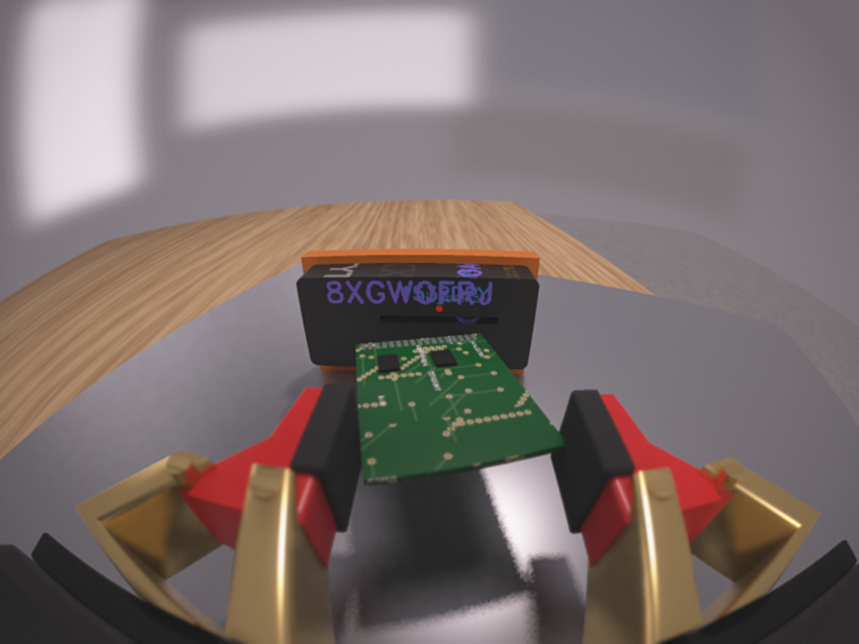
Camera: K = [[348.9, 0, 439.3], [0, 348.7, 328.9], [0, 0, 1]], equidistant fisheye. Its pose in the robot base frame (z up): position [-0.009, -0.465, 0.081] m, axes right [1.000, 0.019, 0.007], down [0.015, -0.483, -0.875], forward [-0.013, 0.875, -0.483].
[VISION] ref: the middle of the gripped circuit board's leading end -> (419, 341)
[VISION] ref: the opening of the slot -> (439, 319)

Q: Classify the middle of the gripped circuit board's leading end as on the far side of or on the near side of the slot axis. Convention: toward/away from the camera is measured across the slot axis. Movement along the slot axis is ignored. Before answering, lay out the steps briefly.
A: Leading end at (419, 341), slot at (439, 319)
Gap along the axis ≈ 11.3 mm
Pushed straight in, it lands at (422, 322)
Its miss has a component of 4.6 px to the far side
Scale that way ≈ 2.81 px/mm
Offset = 4.6 / 2.81 = 1.6 mm
Answer: Far side

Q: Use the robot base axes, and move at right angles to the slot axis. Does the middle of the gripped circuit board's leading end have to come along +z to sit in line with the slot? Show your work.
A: Move right ≈ 5.3 mm, along [1.00, 0.00, -0.09]
Move to the far side ≈ -1.6 mm, along [-0.09, 0.00, -1.00]
z: 5.3 × -0.09 + -1.6 × -1.0 = 1.1 mm
Answer: Yes

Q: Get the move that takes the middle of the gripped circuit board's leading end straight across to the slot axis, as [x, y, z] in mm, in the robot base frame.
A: [5.4, 0.0, 1.2]

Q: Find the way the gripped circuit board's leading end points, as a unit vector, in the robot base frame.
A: [-0.24, 0.97, -0.09]

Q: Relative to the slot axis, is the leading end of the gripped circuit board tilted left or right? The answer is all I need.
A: Left

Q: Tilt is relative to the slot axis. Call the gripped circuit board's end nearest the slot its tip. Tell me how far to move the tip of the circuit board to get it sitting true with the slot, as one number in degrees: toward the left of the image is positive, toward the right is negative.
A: -14°

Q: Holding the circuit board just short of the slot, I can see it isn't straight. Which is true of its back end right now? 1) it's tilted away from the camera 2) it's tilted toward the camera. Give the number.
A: 2

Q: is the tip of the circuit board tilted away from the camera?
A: yes
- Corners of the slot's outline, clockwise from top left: (380, 315), (498, 317), (497, 324), (380, 322)
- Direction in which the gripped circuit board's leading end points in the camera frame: [-0.23, -0.39, 0.89]
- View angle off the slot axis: 27°
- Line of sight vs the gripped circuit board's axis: 27°
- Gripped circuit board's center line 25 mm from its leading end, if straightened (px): (412, 397)
